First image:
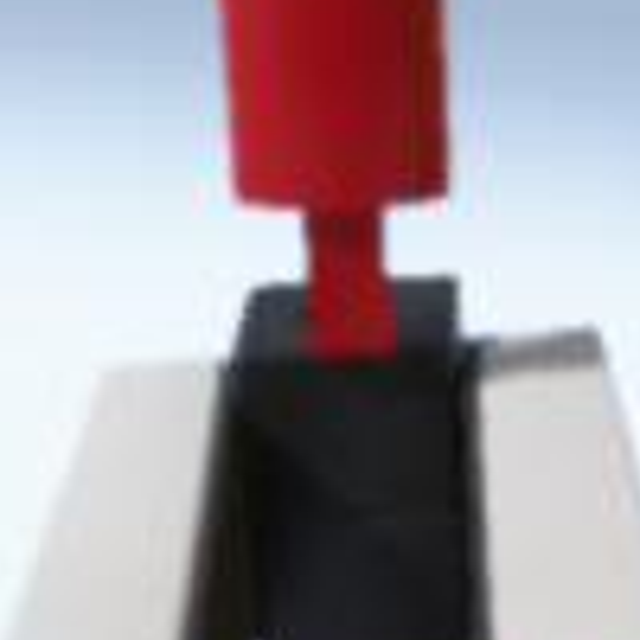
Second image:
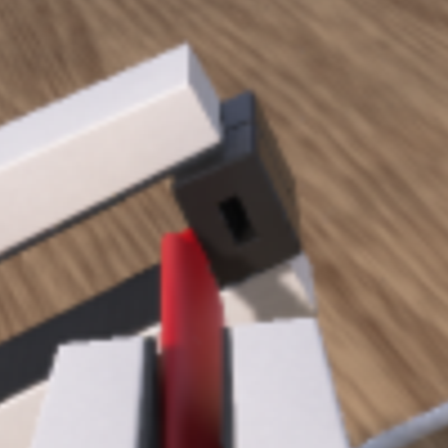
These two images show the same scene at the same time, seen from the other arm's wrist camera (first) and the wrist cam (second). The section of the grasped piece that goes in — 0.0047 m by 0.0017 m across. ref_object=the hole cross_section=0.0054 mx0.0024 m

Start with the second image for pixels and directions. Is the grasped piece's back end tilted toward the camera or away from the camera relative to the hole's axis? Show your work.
If it were straight, the grasped piece would be seen about 21° from end-on
It's seen about 23° from end-on
Its back end leans 23 - 21 = 2° away from the camera, so its tip points toward the camera
Answer: Away
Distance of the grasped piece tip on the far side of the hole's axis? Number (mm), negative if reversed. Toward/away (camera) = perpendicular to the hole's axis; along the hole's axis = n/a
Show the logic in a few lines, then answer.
The second image: tip at [192, 248], hole at [237, 221]
The first image: tip at [351, 347], hole at [346, 310]
Let g be the gap along the axis, d the offset away from the second image's camera, and s the offset to the right in the second image
s ≈ -4.8 mm
In the second image it looks 2.8 mm out along the axis: 0.35 g + 0.94 d + 0.03 s = 2.8
In the first image it looks -2.1 mm out along the axis: 0.91 g - 0.22 d + 0.35 s = -2.1
Solving: g = 0.3 mm, d = 3.0 mm
Answer: +3.0
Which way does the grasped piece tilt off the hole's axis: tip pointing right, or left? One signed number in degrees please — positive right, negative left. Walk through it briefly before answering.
Tip at [192, 248]
30 mm back along its center line: [195, 372]
If it were straight, that would be at [188, 364]
The difference has a component of 7.3 px right
At about 10.75 px/mm, that's 7.3 / 10.75 = 0.7 mm
Its back end leans asin(0.7 / 30) = 1° that way, so its tip points left
Answer: -1
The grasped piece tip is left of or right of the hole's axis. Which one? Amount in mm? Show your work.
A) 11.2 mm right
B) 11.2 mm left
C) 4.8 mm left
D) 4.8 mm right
Tip at [192, 248], hole at [237, 221]
Gap along the axis ≈ 0.2 mm
Pushed straight in, it lands at [192, 247]
Its miss has a component of 44.7 px left
Scale that way ≈ 9.31 px/mm
Offset = 44.7 / 9.31 = 4.8 mm
Answer: C
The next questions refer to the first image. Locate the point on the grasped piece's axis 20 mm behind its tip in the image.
[333, 23]
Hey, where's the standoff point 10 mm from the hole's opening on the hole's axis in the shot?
[331, 157]
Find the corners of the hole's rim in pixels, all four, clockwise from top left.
[304, 304], [392, 299], [389, 316], [300, 321]
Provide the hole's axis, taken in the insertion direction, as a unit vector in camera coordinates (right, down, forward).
[0.05, 0.95, 0.32]
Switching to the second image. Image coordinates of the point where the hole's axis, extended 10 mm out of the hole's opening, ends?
[238, 255]
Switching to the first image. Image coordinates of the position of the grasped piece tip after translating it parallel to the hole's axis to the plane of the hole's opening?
[351, 350]
